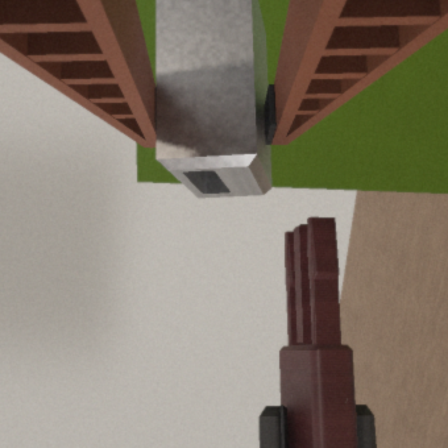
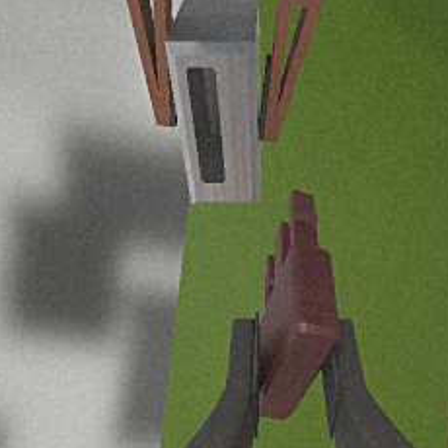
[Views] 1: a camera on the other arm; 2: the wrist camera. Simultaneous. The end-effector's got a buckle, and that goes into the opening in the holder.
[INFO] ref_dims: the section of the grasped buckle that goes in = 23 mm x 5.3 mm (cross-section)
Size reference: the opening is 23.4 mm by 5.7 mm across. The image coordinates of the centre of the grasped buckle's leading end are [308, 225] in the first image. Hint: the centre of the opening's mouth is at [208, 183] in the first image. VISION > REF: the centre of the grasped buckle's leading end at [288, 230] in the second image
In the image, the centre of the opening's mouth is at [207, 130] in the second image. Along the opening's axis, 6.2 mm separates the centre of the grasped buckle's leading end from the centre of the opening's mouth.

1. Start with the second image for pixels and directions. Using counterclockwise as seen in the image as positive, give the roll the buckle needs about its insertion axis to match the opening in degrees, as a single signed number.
17.6
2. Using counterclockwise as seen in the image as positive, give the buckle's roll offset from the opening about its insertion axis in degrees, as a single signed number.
-17.6
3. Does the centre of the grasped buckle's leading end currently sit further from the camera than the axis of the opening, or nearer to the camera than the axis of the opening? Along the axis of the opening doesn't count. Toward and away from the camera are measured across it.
Further
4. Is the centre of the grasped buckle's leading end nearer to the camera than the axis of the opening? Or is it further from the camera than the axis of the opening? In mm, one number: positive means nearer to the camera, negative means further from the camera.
-18.7
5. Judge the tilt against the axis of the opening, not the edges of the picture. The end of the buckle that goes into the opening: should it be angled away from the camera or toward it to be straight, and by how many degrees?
Toward the camera, 2.0°
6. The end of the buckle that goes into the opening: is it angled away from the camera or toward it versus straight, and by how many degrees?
Away from the camera, 2.0°
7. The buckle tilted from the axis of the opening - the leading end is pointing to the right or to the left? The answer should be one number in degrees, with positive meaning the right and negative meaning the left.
0.8
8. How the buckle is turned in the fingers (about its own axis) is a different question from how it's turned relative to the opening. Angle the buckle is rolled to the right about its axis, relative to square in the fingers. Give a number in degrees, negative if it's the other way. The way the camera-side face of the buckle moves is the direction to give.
17.6
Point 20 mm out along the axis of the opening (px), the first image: [210, 292]
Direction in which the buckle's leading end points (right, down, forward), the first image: [-0.01, -0.96, 0.28]
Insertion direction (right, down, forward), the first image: [-0.03, -0.97, 0.25]
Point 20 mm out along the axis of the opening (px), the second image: [197, 180]
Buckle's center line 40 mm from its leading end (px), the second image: [290, 354]
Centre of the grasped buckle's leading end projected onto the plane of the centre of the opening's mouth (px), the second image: [287, 215]
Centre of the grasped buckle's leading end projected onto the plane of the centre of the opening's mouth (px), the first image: [306, 196]
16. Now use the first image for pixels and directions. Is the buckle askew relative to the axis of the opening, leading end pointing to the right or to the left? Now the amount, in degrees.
Right, 0.8 degrees
